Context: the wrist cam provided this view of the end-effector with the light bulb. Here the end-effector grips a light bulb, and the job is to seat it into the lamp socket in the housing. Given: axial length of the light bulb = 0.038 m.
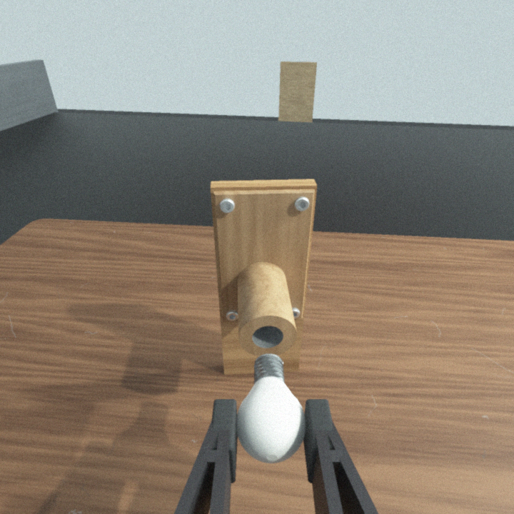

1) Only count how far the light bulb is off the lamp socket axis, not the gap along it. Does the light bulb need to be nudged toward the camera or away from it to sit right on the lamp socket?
Toward it
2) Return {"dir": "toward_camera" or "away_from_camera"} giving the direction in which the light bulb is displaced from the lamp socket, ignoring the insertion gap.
{"dir": "away_from_camera"}
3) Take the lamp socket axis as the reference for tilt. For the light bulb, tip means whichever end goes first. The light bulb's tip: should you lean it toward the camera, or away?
toward
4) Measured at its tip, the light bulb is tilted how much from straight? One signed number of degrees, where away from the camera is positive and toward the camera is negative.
+3°
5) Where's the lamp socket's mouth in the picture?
[267, 337]
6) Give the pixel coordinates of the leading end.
[268, 363]
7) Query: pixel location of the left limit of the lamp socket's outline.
[252, 338]
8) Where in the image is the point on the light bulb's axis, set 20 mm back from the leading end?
[270, 406]
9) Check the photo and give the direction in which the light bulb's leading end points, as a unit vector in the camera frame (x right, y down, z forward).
[0.00, -0.51, 0.86]
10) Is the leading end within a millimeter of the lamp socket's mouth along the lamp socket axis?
No
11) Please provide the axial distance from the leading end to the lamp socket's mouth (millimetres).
7.9
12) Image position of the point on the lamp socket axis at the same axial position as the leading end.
[269, 352]
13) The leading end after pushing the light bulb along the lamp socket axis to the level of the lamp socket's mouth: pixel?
[267, 348]
